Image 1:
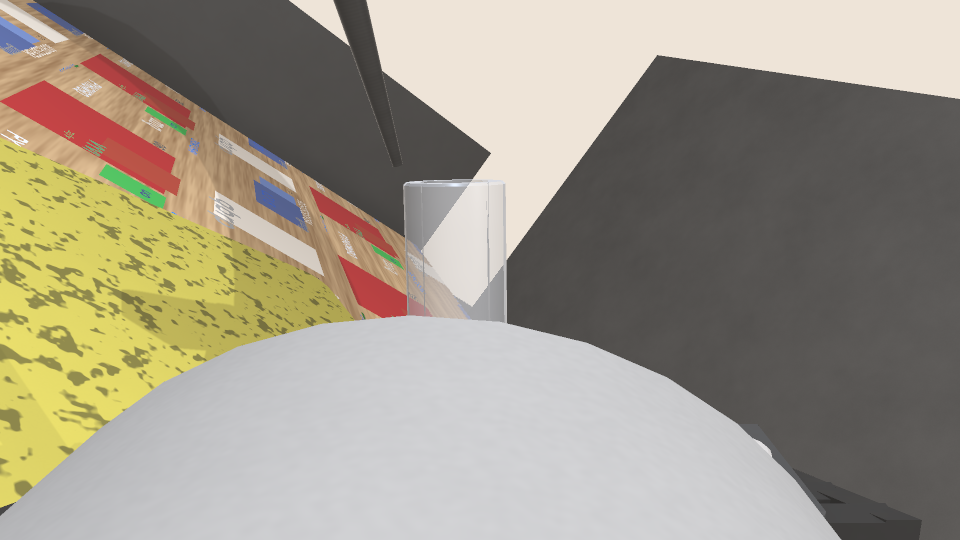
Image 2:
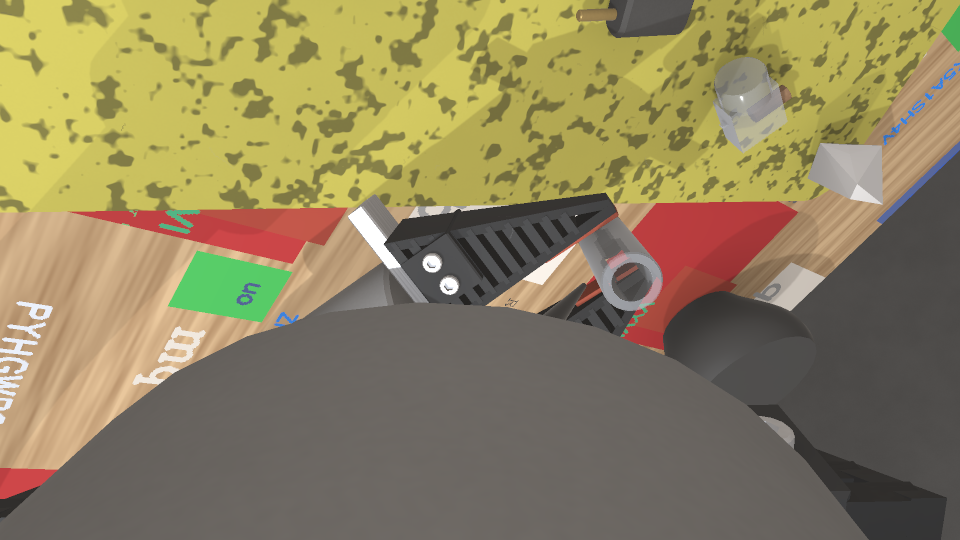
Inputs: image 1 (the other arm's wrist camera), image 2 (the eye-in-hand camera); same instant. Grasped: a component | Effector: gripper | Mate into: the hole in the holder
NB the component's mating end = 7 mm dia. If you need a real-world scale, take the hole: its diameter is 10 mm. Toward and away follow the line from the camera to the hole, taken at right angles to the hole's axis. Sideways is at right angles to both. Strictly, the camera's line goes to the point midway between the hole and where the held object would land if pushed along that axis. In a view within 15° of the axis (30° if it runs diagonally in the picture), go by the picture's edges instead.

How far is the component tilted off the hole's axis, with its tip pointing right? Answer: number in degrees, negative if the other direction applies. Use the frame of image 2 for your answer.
18
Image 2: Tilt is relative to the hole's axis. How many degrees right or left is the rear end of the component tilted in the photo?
18° left.
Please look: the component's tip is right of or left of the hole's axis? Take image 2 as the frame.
Left
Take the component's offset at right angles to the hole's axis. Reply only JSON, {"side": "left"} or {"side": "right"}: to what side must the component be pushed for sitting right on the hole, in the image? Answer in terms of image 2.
{"side": "right"}
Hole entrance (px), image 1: (454, 181)
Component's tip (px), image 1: (397, 165)
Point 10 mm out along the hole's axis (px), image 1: (452, 112)
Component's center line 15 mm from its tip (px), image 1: (365, 52)
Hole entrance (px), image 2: (632, 282)
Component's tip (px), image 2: (583, 285)
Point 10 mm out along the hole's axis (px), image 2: (640, 294)
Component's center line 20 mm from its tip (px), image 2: (561, 311)
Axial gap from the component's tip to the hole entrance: 0.0027 m
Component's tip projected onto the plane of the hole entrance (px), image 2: (582, 282)
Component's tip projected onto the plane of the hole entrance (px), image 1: (398, 185)
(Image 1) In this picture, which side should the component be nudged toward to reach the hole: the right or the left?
It should be nudged toward the right.
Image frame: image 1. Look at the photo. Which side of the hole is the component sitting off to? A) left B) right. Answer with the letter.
A
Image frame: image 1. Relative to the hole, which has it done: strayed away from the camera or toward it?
toward
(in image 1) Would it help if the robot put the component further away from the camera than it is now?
Yes
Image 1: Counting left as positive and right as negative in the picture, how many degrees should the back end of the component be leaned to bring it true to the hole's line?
-13°
